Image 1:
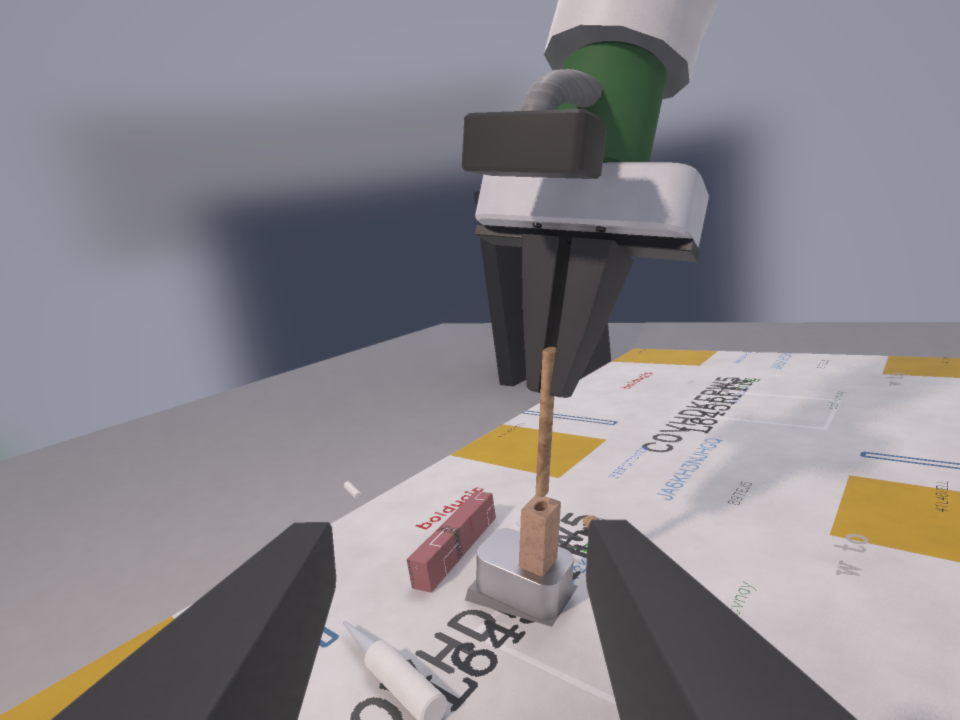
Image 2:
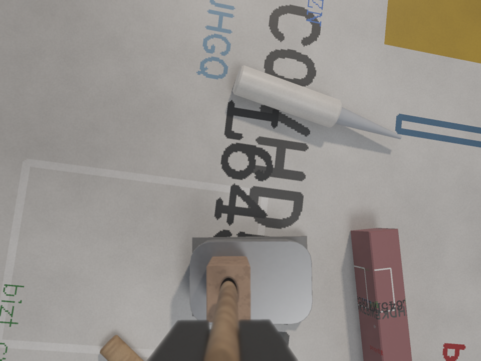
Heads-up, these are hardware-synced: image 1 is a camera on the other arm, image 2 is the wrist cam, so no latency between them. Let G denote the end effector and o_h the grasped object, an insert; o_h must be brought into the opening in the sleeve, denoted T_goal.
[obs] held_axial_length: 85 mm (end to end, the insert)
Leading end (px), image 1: (542, 493)
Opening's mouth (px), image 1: (541, 505)
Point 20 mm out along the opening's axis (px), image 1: (543, 474)
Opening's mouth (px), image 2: (228, 293)
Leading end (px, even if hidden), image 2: (228, 296)
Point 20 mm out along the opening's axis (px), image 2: (227, 303)
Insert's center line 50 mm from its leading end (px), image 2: (225, 329)
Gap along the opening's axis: 7.8 mm
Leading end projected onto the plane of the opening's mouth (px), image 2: (228, 293)
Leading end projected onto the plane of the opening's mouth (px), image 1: (541, 505)
